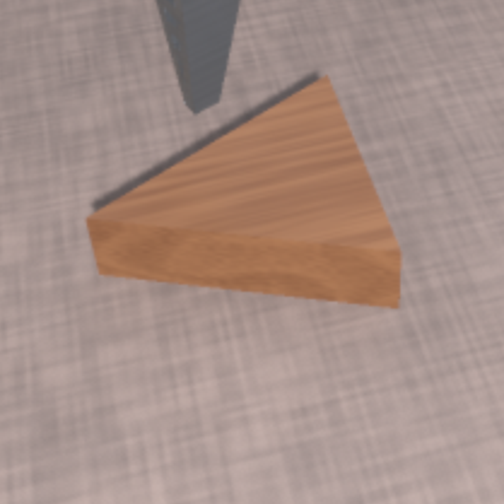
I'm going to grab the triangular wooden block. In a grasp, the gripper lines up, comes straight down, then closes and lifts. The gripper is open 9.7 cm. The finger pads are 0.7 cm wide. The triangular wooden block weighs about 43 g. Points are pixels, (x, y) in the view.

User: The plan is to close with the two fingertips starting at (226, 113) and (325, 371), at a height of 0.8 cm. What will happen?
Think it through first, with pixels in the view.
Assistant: Way in: clear.
The fingers overlap it by 1.8 cm from their tips.
Width at the pads: 4.7 cm
Once gripped, the pads press on it about 25° from head-on.
Weight: about 43 g
Center of mass: (274, 205), 0.3 cm horizontally from the middle of where it's gripped
The pads can hold that.
Answer: It's held firmly, and lifts cleanly.
